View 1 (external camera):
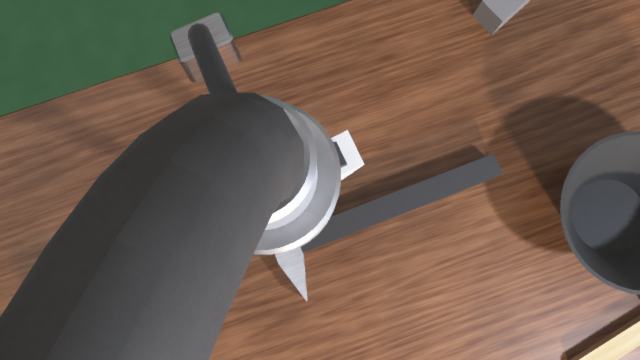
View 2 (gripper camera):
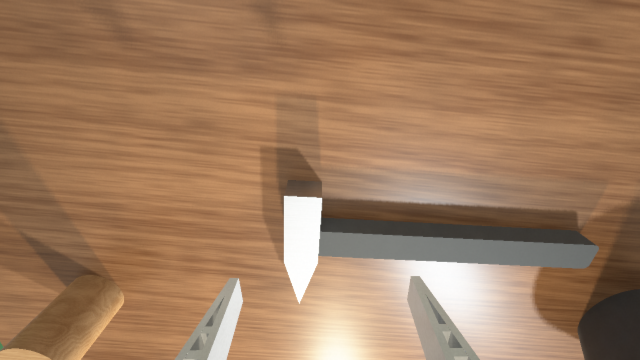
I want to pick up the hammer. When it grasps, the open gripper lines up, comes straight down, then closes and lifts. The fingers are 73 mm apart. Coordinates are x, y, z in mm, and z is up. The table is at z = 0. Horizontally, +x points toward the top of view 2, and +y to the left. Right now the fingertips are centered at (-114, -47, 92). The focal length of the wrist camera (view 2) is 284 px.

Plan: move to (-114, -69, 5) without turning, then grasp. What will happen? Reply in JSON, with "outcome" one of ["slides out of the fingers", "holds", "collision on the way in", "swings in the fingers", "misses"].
{"outcome": "collision on the way in"}

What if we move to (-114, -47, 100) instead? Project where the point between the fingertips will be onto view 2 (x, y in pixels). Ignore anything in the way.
(325, 303)

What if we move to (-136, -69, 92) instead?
(373, 323)
